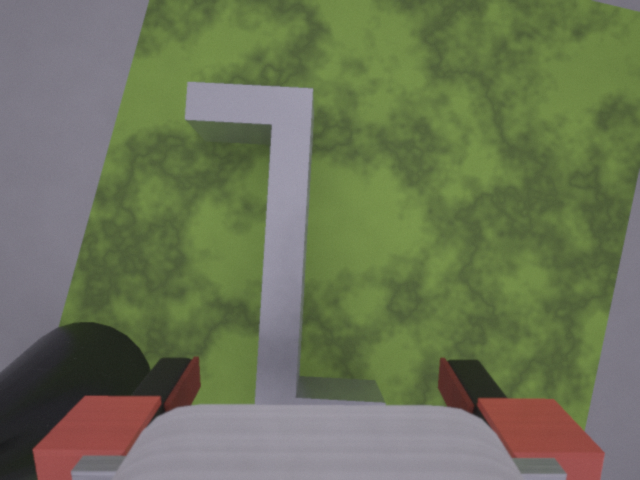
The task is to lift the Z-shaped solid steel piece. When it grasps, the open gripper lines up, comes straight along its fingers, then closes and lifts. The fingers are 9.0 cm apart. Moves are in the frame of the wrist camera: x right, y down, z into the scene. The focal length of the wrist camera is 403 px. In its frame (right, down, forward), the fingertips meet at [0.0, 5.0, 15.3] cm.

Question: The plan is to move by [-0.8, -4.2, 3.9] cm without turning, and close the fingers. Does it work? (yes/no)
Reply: yes

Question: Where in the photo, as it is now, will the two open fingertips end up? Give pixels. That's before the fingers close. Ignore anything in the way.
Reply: [207, 256] and [397, 257]

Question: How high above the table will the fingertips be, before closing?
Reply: 1.3 cm

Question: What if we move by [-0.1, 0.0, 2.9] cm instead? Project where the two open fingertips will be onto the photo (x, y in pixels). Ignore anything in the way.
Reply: [216, 350] and [416, 351]

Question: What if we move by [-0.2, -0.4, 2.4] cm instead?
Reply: [210, 345] and [416, 346]

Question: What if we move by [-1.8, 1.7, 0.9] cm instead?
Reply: [162, 407] and [387, 408]

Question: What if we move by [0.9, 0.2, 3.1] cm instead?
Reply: [240, 354] and [437, 355]
